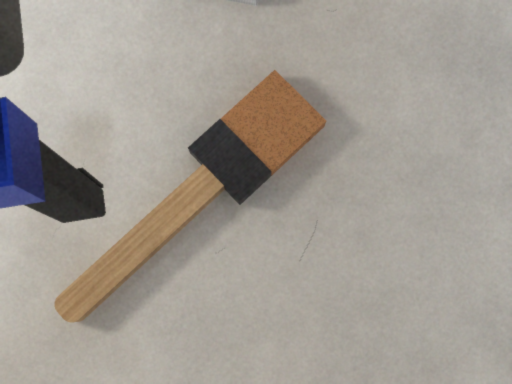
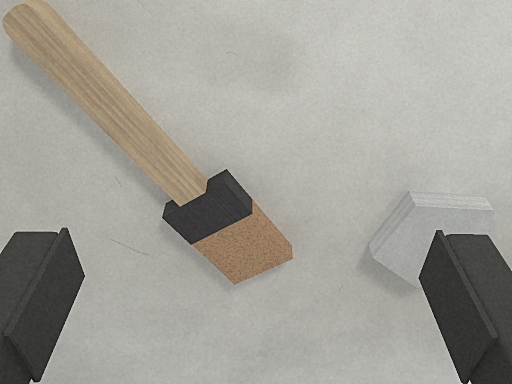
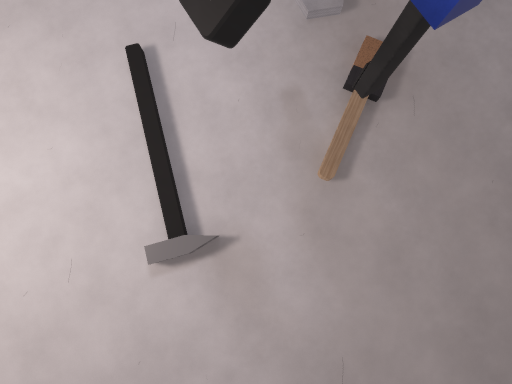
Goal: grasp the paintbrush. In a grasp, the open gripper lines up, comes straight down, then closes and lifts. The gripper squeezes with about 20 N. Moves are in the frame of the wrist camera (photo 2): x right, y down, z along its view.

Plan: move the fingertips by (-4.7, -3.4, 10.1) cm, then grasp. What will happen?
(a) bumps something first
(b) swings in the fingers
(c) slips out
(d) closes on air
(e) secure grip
e
